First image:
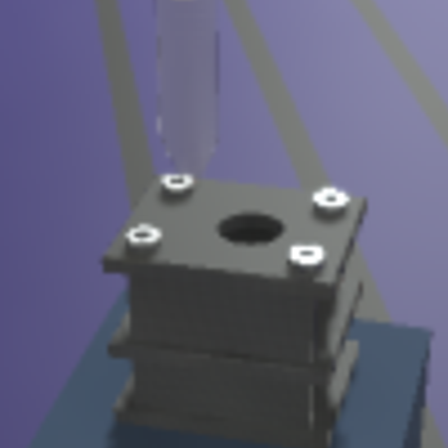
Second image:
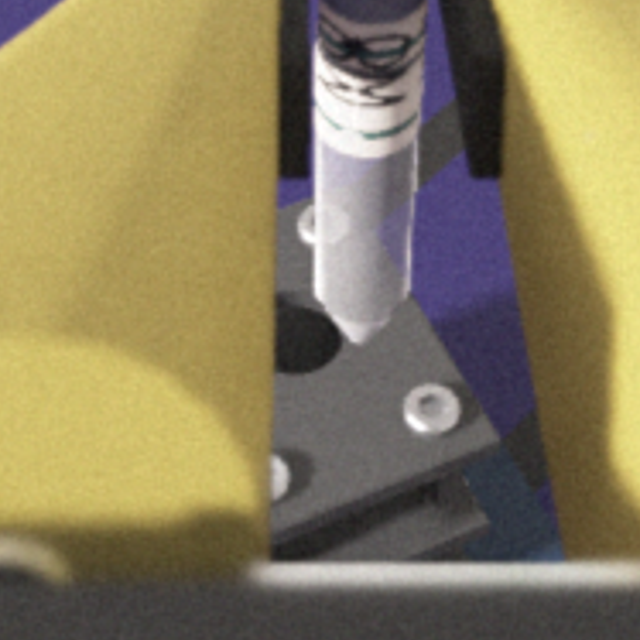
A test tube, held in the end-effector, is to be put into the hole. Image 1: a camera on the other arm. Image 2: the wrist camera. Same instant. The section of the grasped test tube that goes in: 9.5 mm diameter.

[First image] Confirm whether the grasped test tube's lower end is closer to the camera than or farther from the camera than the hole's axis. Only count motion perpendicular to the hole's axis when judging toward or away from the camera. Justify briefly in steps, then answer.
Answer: The first image: lower end at [191, 184], hole at [250, 228]
The second image: lower end at [360, 334], hole at [293, 331]
Let g be the gap along the axis, d the offset away from the first image's camera, and s the offset to the right in the first image
s ≈ -9.7 mm
In the first image it looks 7.3 mm out along the axis: 0.87 g + 0.49 d + 0.01 s = 7.3
In the second image it looks -0.3 mm out along the axis: 0.58 g - 0.52 d + 0.63 s = -0.3
Solving: g = 9.1 mm, d = -1.0 mm
Final answer: closer
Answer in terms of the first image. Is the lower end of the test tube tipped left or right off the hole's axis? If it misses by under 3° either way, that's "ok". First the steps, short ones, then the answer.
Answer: Lower end at [191, 184]
30 mm back along its center line: [186, 12]
If it were straight, that would be at [186, 12]
The difference has a component of 0.0 px left
At about 6.58 px/mm, that's 0.0 / 6.58 = 0.0 mm
Its top leans asin(0.0 / 30) = 0° that way
Final answer: ok
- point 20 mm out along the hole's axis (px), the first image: [250, 120]
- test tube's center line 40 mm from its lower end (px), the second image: [369, 75]
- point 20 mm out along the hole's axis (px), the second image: [293, 218]
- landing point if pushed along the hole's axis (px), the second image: [358, 383]
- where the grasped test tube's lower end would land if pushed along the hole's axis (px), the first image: [192, 232]
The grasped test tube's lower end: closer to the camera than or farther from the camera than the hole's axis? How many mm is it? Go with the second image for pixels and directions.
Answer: closer, 6.6 mm
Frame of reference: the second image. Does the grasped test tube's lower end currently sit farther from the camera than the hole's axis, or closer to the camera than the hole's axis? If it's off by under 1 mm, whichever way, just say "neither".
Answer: closer
